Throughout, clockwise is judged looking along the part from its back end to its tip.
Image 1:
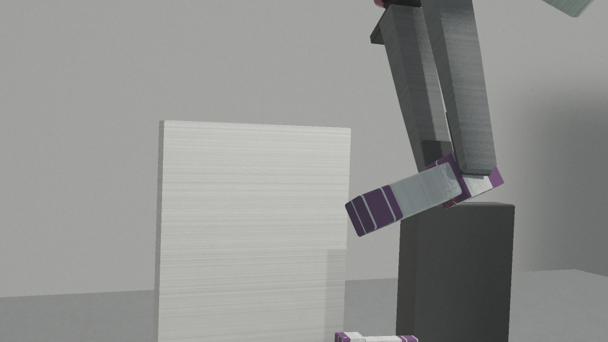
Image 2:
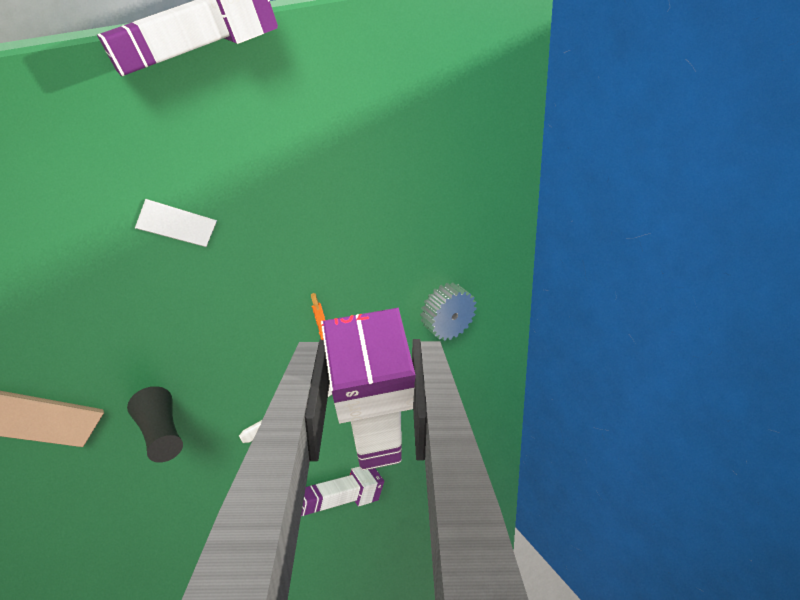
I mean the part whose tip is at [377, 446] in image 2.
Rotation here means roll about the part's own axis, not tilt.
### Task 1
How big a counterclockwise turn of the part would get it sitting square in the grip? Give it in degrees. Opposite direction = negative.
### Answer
-11
